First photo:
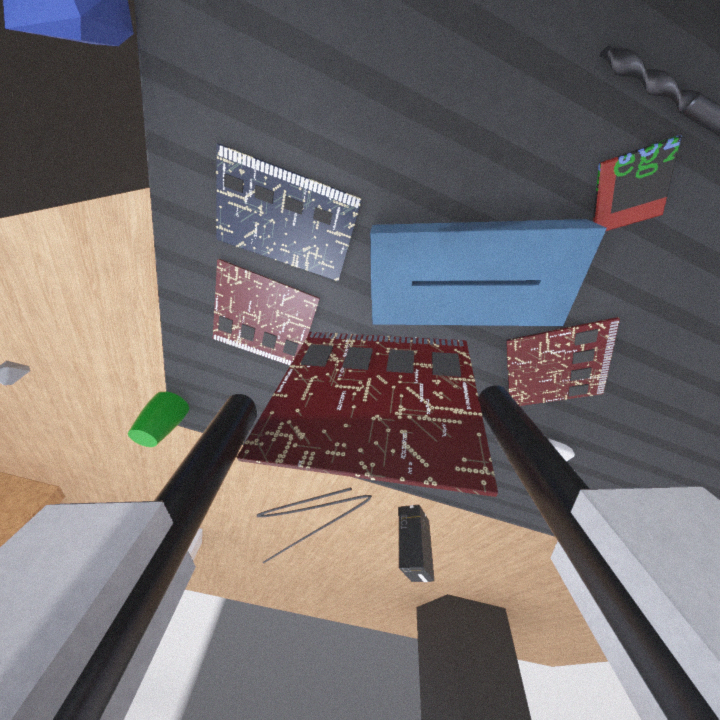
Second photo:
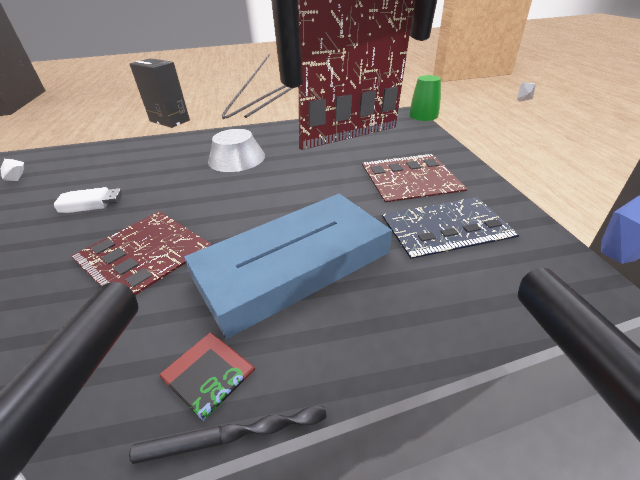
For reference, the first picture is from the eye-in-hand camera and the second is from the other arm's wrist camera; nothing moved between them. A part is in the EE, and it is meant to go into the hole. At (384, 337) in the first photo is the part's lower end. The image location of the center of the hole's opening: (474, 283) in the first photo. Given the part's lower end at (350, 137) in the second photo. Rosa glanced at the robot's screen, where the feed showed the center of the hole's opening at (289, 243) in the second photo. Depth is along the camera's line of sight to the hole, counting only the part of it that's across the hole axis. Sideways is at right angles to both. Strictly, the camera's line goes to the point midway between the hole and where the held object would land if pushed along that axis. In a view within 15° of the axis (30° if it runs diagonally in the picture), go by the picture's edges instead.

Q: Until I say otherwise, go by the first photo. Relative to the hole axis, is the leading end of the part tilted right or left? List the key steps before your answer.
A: Leading end at (384, 337)
50 mm back along its center line: (362, 452)
If it were straight, that would be at (378, 454)
The difference has a component of 14.9 px left
At about 4.07 px/mm, that's 14.9 / 4.07 = 3.7 mm
Its rear end leans asin(3.7 / 50) = 4° that way, so its leading end points right
=> right

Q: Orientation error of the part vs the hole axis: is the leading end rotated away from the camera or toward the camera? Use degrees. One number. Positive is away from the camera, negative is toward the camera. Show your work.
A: Leading end at (384, 337)
50 mm back along its center line: (362, 452)
If it were straight, that would be at (378, 454)
The difference has a component of 4.0 px toward the camera
At about 2.85 px/mm, that's 4.0 / 2.85 = 1.4 mm
Its rear end leans asin(1.4 / 50) = 2° that way, so its leading end points away from the camera
=> 2

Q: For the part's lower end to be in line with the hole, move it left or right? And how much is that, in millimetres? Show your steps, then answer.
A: Leading end at (384, 337), hole at (474, 283)
Gap along the axis ≈ 44.1 mm
Pushed straight in, it lands at (387, 288)
Its miss has a component of 86.0 px left
Scale that way ≈ 2.17 px/mm
Offset = 86.0 / 2.17 = 39.6 mm
=> 39.6 mm right

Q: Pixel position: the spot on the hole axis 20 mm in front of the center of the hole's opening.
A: (484, 302)

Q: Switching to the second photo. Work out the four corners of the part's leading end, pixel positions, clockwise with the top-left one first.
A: (300, 148), (392, 127), (394, 128), (302, 150)

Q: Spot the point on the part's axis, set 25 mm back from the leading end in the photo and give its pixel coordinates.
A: (355, 82)

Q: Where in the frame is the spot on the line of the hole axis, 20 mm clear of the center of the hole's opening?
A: (285, 210)

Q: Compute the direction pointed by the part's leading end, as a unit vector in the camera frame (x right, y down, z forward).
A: [-0.02, 0.80, 0.60]

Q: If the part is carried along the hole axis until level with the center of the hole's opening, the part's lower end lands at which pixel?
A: (350, 212)

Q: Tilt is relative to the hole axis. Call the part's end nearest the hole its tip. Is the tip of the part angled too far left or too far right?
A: Too far left

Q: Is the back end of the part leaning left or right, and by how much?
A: Right, 4°

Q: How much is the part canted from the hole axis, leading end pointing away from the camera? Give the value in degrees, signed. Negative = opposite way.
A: -2
